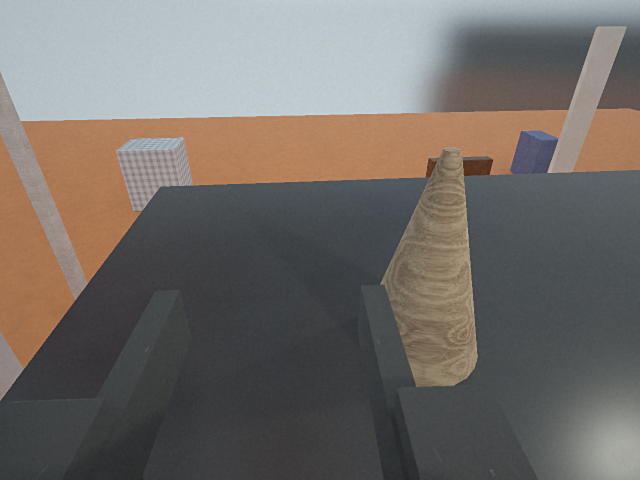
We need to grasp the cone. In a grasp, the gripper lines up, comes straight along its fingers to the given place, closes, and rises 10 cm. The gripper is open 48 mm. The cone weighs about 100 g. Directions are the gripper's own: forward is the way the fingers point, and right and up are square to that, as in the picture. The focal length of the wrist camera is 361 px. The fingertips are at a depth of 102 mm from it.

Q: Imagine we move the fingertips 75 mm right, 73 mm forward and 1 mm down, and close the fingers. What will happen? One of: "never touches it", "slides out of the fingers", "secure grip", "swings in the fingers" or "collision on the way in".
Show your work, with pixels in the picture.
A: Open fingertips: [395, 199] and [497, 198]
Their height above the table: 97 mm
Way in: clear.
The fingers overlap it by 6 mm from their tips.
They meet a corner or a slope.
That's too steep for friction to hold.
Answer: slides out of the fingers

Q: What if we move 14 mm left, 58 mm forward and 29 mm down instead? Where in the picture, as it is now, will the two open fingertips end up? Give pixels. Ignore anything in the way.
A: [203, 273] and [308, 271]
